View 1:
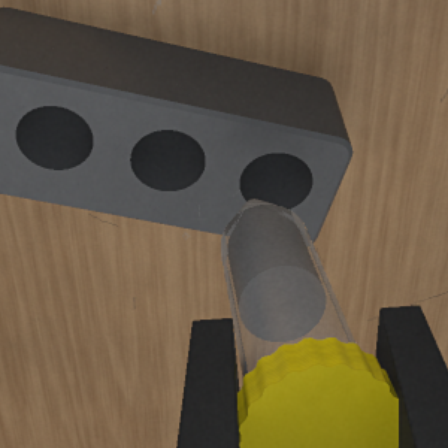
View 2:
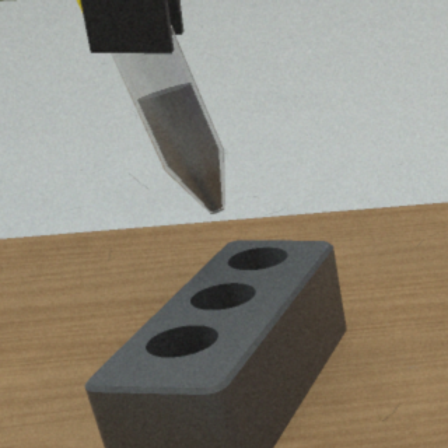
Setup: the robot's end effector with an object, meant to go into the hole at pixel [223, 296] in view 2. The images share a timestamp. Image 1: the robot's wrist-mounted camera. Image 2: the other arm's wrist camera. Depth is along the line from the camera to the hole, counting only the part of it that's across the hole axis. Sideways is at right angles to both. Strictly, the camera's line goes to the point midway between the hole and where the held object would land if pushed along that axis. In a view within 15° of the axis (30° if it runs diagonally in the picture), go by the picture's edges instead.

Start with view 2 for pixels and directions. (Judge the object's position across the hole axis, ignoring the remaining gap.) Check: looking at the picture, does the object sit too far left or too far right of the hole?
Too far right
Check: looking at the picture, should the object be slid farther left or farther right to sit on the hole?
Farther left
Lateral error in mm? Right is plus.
3.5 mm
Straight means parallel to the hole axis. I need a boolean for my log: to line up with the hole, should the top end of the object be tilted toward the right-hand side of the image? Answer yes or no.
yes
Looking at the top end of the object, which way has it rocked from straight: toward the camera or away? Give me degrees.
Away from the camera, 7°
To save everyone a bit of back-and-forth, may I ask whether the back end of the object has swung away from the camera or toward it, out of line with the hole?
Away
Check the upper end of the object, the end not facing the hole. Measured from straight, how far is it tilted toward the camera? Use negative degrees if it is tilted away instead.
-7°
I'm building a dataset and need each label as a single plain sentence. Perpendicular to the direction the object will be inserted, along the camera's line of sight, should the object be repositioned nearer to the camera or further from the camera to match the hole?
It should be repositioned nearer to the camera.
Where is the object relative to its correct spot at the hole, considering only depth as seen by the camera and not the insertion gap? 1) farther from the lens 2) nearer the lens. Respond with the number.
1
